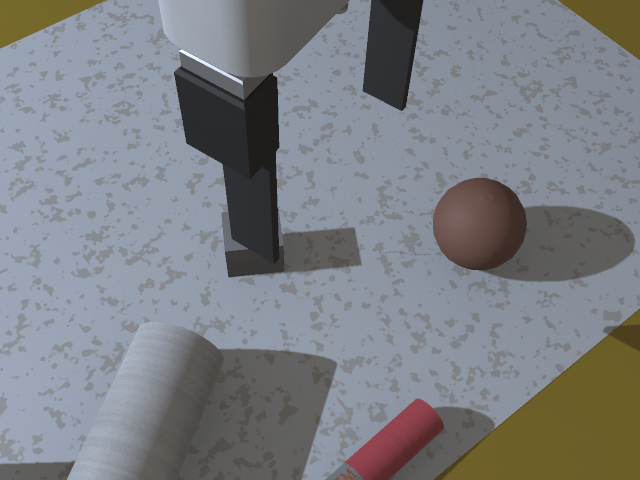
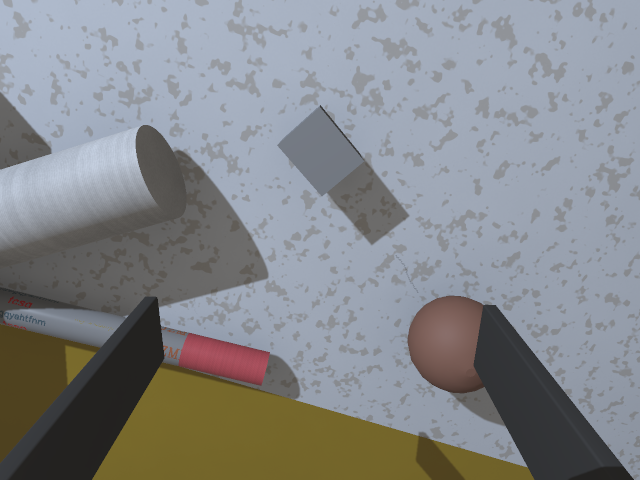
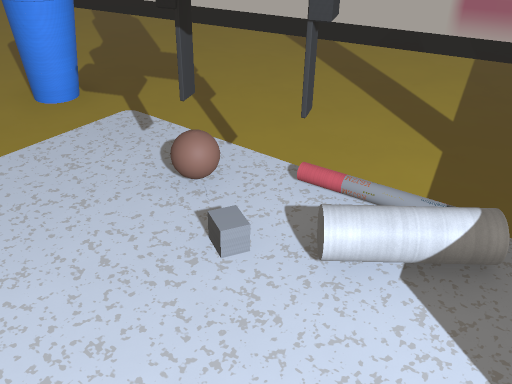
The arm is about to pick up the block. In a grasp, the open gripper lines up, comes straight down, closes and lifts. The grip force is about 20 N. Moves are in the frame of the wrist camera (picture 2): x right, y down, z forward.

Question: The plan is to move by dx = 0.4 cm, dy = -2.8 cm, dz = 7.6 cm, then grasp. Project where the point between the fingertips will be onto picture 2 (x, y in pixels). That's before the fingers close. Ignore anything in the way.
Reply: (328, 229)

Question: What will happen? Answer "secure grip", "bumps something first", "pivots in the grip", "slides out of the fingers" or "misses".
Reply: misses
